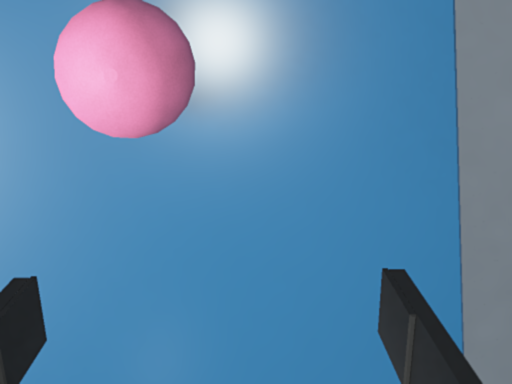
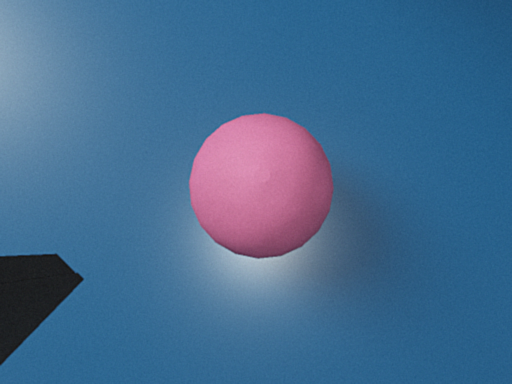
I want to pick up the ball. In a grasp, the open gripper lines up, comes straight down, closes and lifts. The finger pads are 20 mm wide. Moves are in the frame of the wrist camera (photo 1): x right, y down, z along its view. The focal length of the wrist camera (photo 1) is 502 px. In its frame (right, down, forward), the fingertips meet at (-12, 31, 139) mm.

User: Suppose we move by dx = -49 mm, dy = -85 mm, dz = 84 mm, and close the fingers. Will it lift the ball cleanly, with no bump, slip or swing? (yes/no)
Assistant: no

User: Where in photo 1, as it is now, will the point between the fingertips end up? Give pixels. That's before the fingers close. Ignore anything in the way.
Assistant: (119, 70)

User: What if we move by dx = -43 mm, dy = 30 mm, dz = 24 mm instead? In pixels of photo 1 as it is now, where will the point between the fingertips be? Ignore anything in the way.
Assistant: (86, 380)

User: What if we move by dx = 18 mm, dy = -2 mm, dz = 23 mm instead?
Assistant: (275, 283)

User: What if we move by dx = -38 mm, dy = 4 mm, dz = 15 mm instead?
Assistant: (93, 306)
